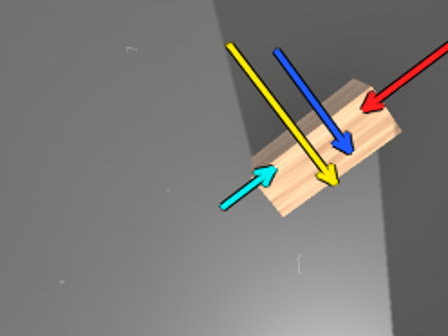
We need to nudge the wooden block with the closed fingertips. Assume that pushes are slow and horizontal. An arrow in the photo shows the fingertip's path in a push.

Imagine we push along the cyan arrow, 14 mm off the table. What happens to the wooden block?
It slides along with almost no turn.
